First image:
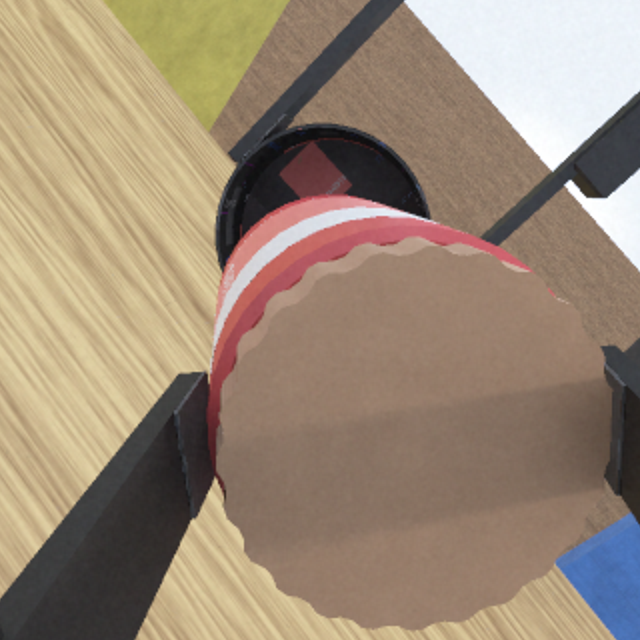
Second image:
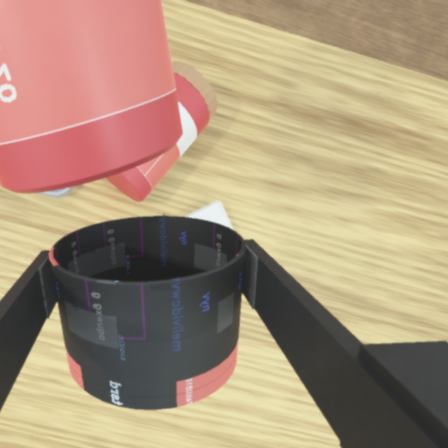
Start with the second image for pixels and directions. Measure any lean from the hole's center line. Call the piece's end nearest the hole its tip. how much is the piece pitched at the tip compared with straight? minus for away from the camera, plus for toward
-5°
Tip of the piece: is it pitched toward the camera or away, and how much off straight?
Away, 5°
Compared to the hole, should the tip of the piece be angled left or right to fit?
Left.
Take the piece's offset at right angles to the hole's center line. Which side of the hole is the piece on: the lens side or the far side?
the far side
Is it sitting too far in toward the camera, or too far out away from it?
Too far out away from it
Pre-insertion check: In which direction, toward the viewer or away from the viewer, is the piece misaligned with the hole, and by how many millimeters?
Away from the viewer, 11 mm
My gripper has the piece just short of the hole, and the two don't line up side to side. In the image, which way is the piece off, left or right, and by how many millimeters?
Left, 16 mm
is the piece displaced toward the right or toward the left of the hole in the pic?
toward the left
